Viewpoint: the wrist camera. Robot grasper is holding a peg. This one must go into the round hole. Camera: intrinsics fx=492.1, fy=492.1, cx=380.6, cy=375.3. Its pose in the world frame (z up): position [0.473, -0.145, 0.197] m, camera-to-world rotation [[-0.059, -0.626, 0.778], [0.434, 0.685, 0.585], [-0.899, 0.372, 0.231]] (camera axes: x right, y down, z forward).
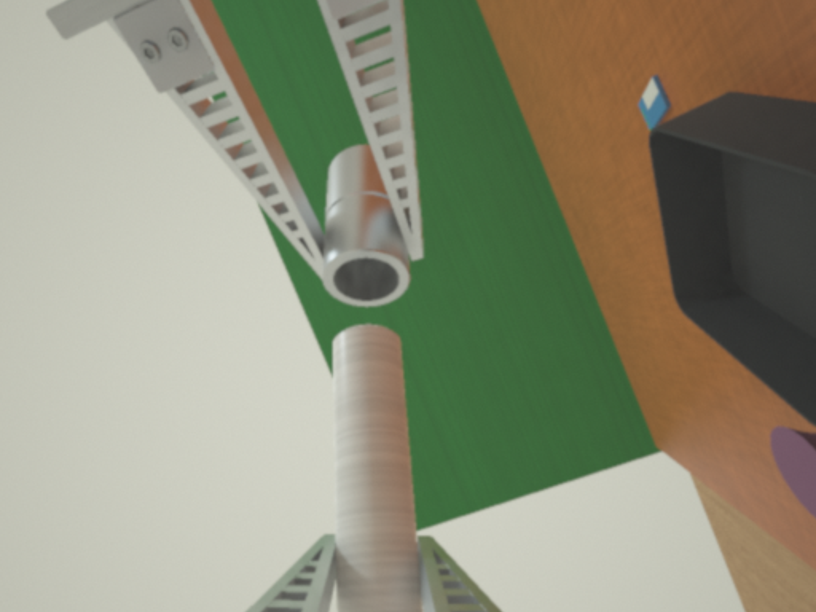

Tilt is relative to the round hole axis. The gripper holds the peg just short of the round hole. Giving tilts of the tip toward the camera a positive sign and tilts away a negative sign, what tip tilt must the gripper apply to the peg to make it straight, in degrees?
-3°

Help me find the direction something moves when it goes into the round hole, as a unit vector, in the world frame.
[0.92, -0.32, -0.20]

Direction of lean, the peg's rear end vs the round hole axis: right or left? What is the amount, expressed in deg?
3 degrees right

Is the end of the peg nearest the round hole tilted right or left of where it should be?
left

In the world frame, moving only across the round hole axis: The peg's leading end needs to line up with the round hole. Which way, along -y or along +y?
-y

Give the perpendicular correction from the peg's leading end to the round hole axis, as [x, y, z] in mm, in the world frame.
[-1.3, -3.0, -1.3]

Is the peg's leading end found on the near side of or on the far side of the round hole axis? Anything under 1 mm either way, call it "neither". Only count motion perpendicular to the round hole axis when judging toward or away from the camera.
far side

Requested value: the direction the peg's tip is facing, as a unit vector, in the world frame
[0.91, -0.38, -0.18]
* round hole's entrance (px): (366, 280)
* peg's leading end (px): (366, 340)
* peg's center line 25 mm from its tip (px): (370, 418)
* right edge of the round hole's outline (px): (399, 280)
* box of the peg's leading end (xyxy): [336, 324, 396, 354]
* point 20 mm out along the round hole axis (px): (366, 333)
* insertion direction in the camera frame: [-0.01, -0.88, 0.48]
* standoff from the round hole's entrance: 20.0 mm
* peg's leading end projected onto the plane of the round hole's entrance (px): (366, 287)
